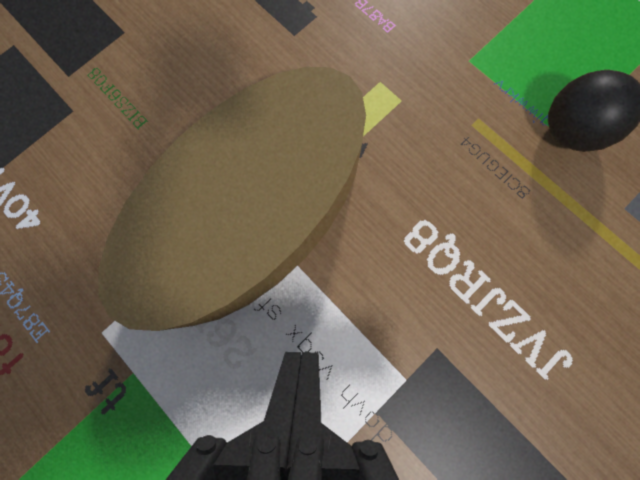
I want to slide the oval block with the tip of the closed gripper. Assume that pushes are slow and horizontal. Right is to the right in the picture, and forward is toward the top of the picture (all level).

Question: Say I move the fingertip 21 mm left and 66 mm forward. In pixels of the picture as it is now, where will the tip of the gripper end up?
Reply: (252, 201)

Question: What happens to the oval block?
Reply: It slides along with almost no turn.
